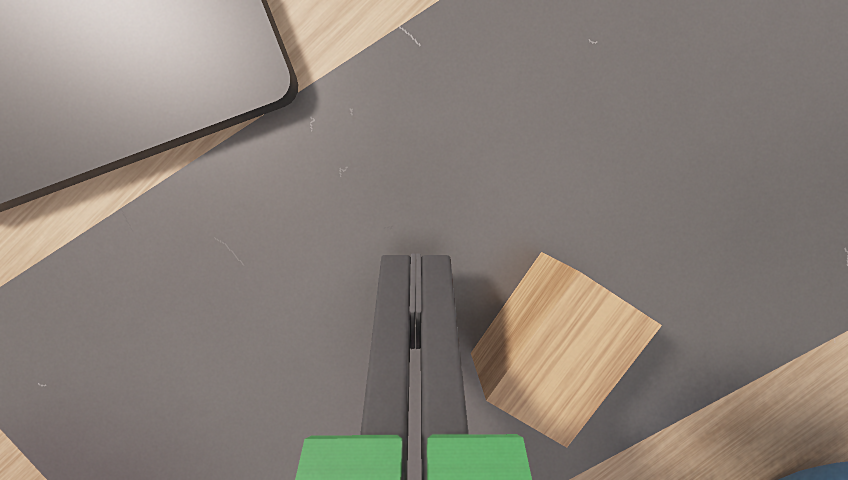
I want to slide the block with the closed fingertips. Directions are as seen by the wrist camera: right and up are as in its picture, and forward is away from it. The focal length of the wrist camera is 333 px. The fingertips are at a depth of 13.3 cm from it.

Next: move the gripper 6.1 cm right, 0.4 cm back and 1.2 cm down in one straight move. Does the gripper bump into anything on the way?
Yes.

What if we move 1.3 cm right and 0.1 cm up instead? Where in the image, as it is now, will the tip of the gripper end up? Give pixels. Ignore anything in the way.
(448, 271)
